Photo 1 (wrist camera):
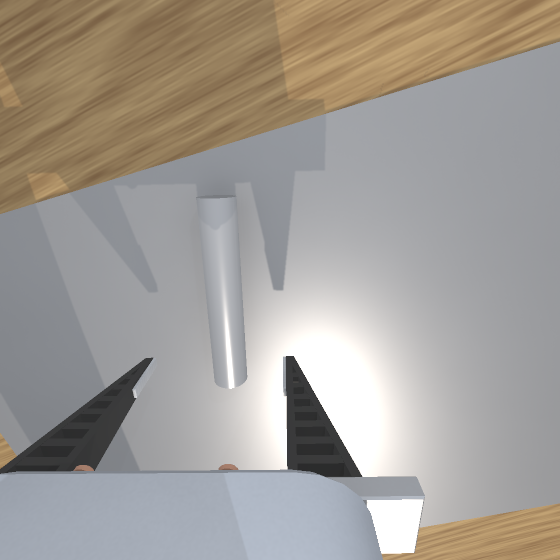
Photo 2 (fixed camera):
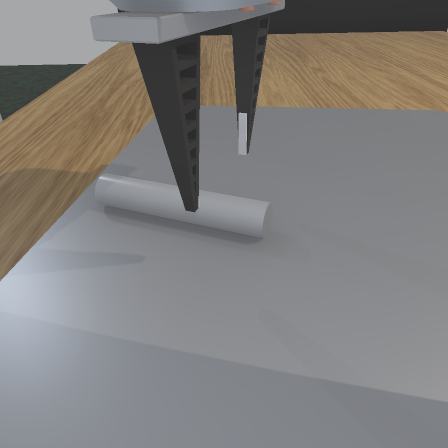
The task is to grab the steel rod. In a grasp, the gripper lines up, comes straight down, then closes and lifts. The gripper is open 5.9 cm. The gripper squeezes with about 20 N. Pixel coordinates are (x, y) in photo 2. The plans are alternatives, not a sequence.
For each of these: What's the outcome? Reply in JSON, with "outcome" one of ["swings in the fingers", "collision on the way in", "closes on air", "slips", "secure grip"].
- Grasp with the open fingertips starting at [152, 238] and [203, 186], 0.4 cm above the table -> {"outcome": "secure grip"}
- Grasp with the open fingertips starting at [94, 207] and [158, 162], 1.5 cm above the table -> {"outcome": "slips"}
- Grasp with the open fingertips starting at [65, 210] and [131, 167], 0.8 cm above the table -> {"outcome": "closes on air"}
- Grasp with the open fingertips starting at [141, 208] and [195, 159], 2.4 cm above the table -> {"outcome": "closes on air"}
